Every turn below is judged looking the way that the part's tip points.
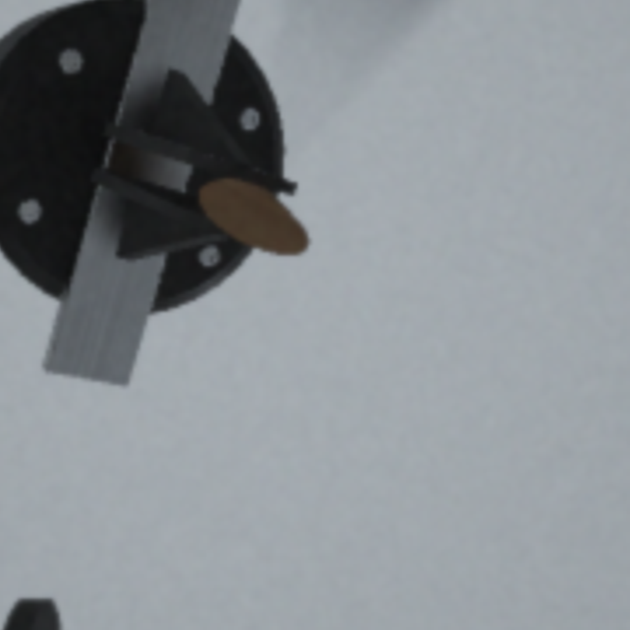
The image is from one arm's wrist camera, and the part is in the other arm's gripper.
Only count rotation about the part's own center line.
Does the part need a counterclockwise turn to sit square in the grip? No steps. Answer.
no

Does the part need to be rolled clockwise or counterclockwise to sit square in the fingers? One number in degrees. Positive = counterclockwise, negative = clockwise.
-12
